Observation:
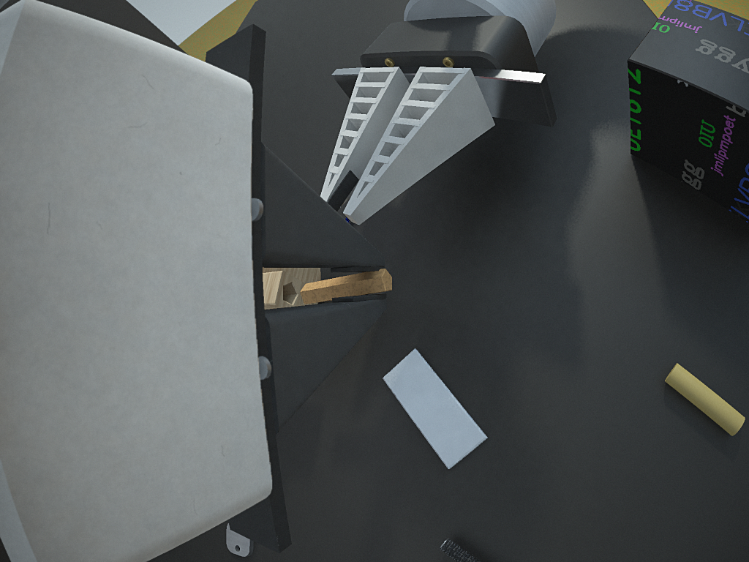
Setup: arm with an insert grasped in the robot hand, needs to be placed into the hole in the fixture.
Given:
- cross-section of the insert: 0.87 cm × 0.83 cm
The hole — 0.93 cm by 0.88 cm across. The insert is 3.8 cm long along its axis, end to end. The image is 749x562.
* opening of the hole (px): [290, 293]
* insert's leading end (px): [306, 294]
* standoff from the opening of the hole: 9 mm
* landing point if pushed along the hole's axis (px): [289, 296]
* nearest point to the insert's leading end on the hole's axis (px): [306, 292]
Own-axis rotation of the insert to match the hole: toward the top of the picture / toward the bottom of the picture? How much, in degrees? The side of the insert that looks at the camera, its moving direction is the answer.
23.7° up
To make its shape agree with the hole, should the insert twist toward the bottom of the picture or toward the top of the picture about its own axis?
up
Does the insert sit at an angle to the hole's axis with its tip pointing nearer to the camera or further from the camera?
nearer
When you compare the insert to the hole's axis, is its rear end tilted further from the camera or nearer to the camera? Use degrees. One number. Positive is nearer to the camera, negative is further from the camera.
-2.7
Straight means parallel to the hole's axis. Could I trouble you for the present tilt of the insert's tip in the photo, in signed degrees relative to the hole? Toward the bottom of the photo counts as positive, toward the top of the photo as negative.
+4.8°
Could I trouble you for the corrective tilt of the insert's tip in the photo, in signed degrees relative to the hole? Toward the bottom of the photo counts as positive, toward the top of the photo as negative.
-4.8°
